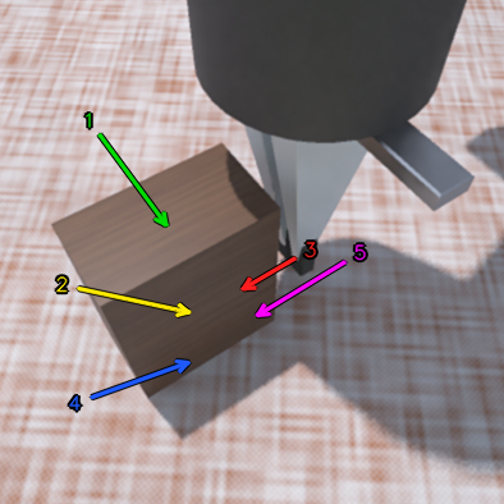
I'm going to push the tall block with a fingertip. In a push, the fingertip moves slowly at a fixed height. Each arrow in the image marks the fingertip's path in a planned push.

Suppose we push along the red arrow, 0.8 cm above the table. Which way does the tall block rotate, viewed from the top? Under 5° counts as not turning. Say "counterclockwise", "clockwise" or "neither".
neither
